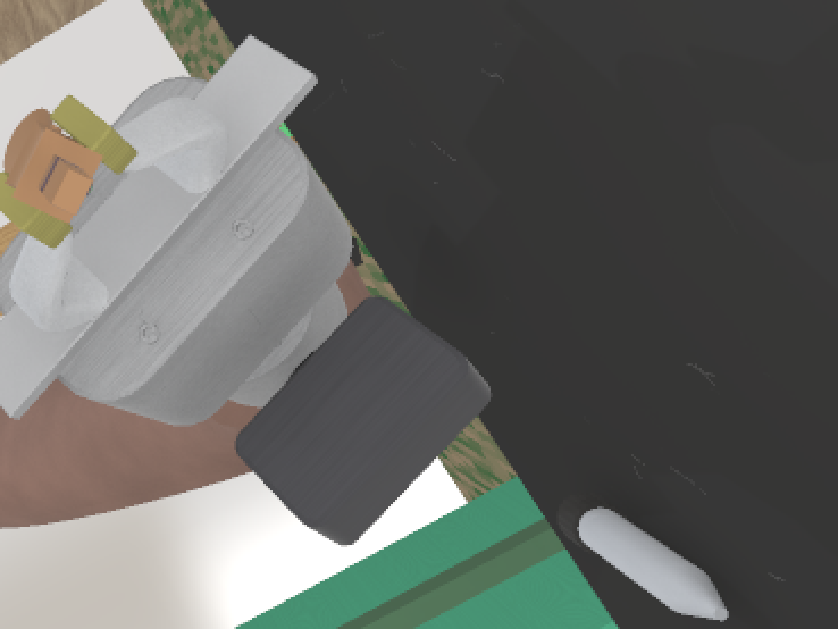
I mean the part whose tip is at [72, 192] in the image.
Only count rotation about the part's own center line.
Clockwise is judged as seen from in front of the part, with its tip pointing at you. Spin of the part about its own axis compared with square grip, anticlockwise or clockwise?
anticlockwise
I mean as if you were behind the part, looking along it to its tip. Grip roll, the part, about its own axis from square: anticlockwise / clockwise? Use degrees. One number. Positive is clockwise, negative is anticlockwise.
+14
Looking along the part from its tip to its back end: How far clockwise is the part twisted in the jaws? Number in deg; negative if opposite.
-14
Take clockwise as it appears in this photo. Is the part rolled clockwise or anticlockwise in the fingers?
anticlockwise
